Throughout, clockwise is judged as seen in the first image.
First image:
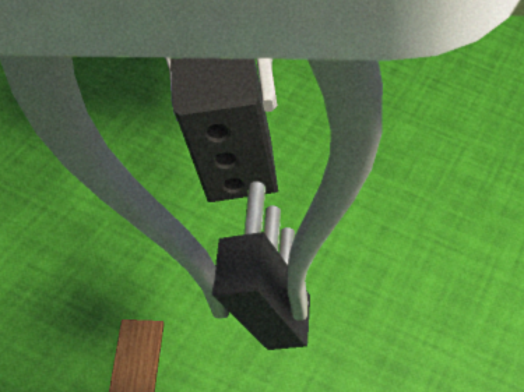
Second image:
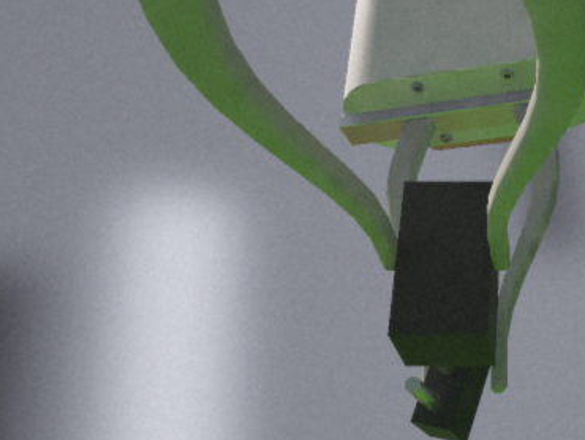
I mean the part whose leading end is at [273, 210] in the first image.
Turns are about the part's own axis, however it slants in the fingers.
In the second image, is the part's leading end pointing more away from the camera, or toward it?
Toward
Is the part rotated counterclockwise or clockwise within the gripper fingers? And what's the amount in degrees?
Counterclockwise, 16°
